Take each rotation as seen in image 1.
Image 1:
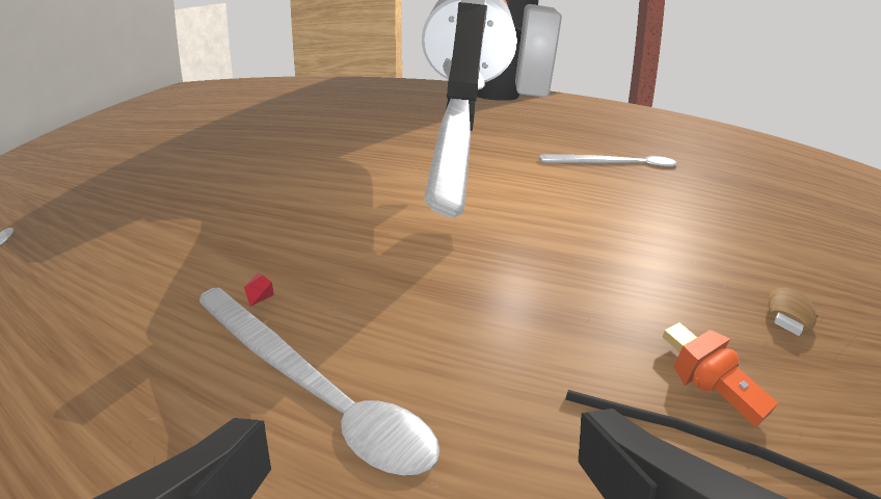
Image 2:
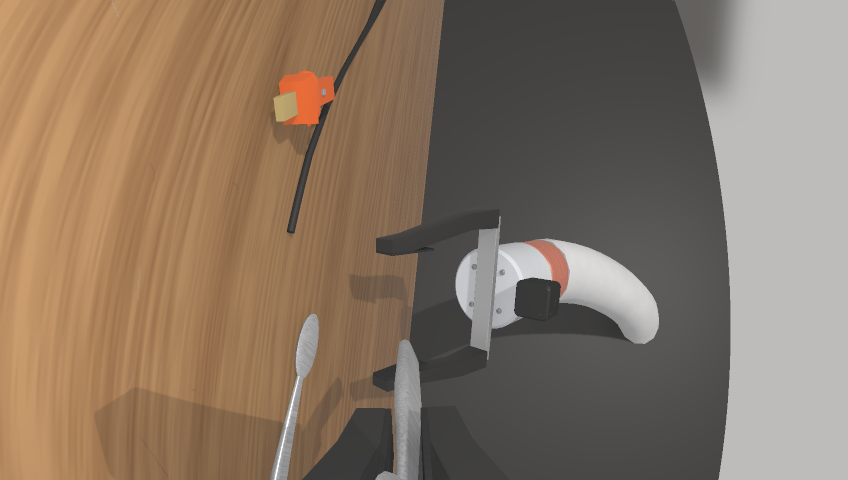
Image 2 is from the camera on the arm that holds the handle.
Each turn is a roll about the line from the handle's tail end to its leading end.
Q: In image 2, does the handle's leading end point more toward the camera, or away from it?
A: away
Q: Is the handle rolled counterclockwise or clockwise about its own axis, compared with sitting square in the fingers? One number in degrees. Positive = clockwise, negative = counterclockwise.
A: 20.4
